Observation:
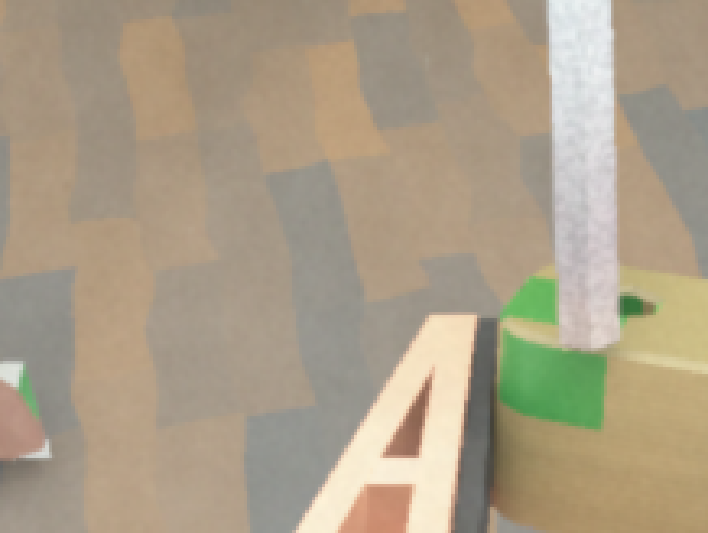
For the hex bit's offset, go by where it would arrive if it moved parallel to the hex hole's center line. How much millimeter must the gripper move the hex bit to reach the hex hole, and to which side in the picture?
2.5 mm to the right

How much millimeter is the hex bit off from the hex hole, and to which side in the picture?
2.5 mm to the left

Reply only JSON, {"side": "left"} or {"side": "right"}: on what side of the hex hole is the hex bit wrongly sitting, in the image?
{"side": "left"}

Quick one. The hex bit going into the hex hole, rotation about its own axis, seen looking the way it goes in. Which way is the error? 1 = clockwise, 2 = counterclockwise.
2

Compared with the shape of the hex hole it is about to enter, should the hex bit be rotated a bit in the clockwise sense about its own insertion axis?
Yes

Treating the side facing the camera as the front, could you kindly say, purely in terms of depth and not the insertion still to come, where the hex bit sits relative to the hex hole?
In front of it

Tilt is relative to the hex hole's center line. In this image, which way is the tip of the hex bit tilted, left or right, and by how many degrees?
Right, 5 degrees

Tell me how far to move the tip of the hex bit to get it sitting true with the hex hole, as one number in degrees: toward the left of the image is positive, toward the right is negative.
5°
